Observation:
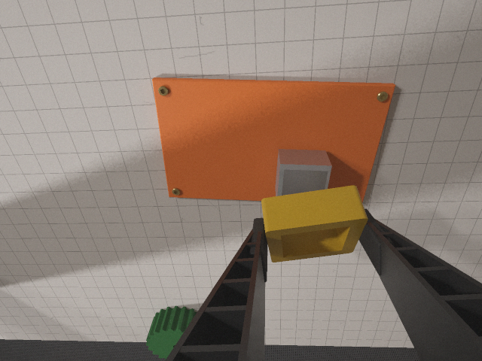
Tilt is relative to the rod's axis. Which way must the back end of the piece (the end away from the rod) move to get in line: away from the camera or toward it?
Toward it
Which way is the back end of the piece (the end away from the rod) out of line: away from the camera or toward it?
Away from the camera
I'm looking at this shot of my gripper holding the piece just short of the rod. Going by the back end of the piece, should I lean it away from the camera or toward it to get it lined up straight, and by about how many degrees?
Toward the camera, 26°
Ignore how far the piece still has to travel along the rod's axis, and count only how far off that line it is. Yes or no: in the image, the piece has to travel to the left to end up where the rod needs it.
No
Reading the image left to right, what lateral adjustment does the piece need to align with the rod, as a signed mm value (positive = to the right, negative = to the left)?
+0.8 mm
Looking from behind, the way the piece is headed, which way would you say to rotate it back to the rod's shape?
Clockwise.
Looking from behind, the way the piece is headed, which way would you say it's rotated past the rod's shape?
Counterclockwise.
